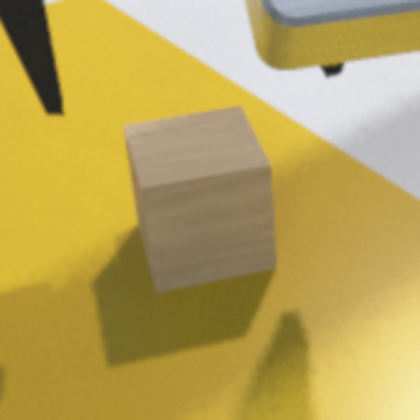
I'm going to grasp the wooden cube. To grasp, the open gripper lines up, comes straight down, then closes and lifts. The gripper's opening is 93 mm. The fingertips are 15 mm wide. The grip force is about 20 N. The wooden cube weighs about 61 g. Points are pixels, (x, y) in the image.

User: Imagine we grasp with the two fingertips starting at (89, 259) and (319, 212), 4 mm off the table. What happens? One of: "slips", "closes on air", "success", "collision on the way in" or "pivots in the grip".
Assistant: success
